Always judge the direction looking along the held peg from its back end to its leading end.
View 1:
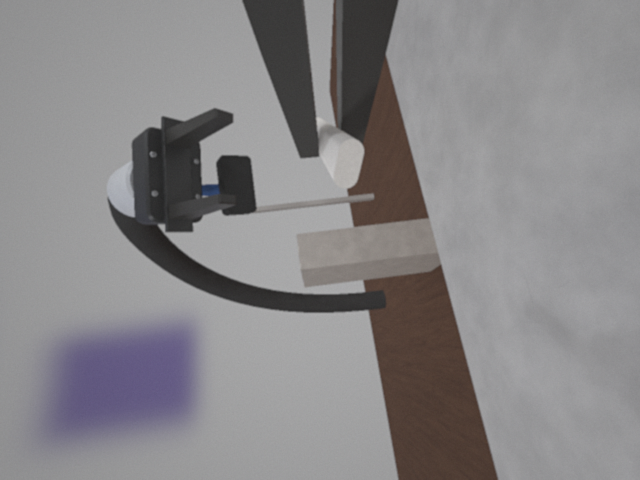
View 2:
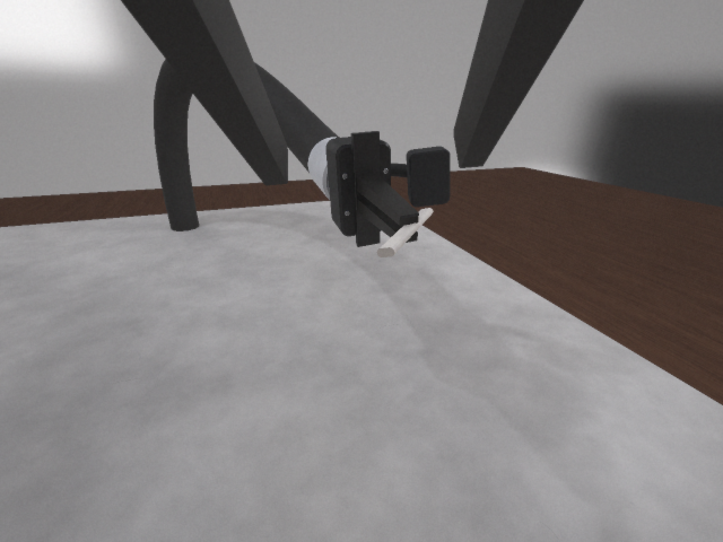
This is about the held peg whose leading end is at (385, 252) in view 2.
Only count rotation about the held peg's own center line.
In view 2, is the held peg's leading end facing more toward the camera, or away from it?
Toward
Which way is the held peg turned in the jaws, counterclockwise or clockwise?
Clockwise
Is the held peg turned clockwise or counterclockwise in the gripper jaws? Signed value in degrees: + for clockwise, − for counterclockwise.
16
